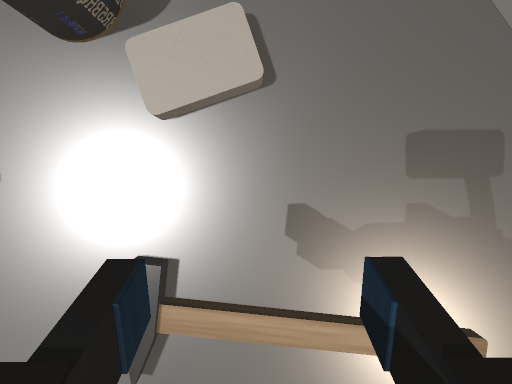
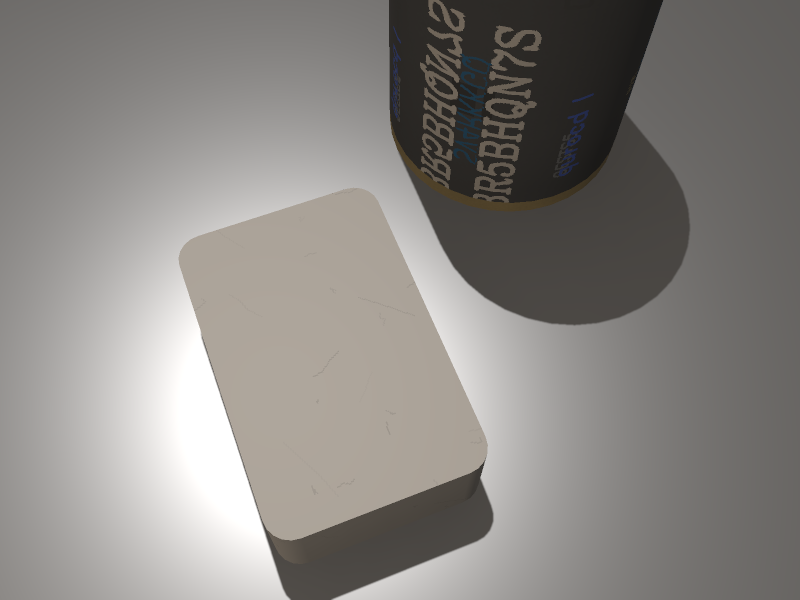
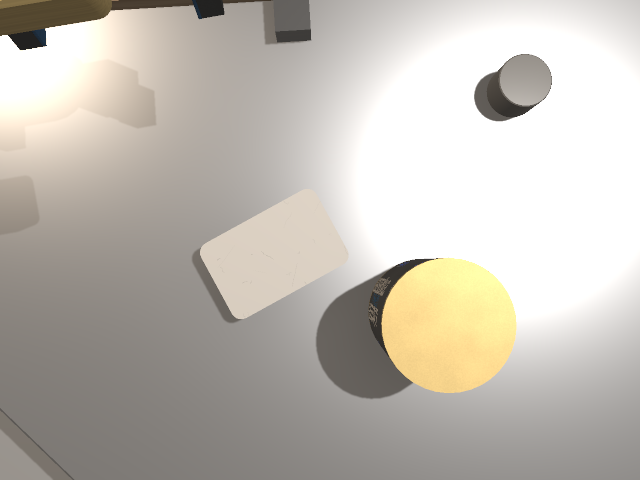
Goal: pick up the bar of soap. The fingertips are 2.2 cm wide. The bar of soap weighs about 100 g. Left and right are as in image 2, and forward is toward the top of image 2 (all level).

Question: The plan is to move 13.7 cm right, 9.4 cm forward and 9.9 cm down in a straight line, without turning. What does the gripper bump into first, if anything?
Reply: The can
